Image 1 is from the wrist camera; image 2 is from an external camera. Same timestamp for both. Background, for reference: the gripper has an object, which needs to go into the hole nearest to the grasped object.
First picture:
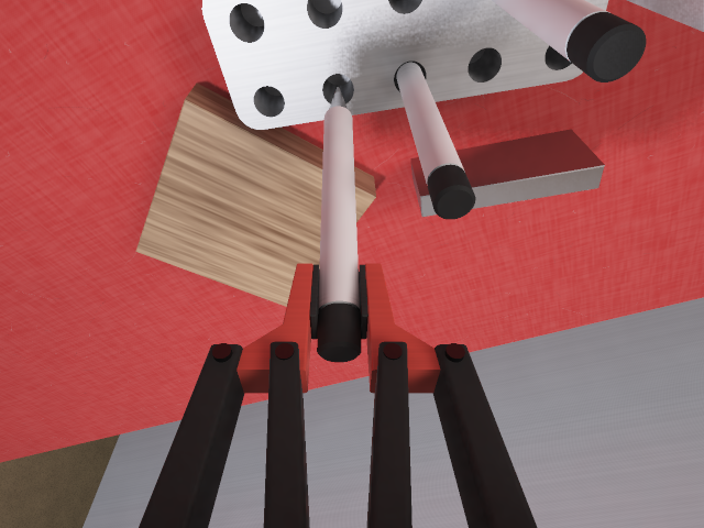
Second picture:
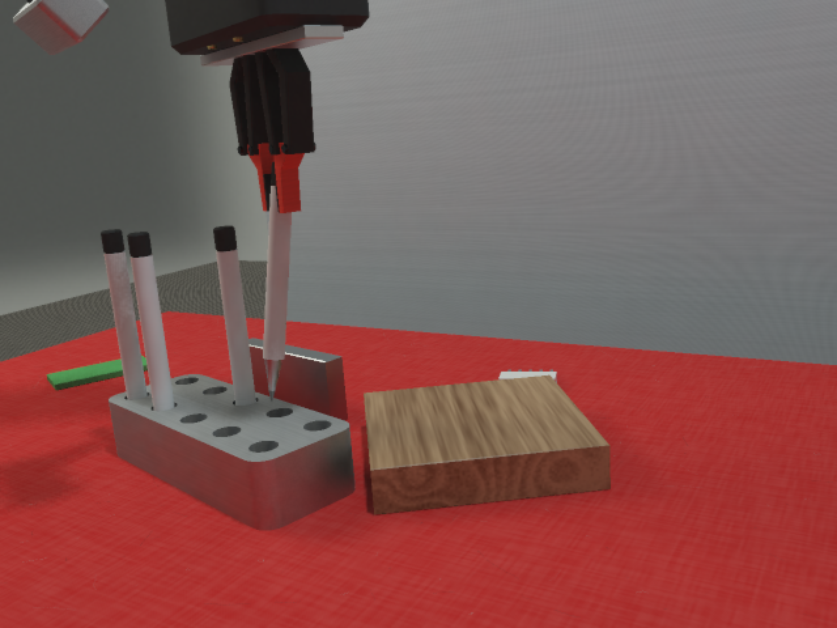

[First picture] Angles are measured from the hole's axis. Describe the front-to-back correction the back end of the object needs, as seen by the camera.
Leaning toward the camera
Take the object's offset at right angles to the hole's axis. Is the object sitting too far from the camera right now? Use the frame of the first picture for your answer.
No
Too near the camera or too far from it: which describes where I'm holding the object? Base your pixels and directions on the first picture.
Too near the camera.
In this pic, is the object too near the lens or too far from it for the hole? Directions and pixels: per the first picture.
Too near
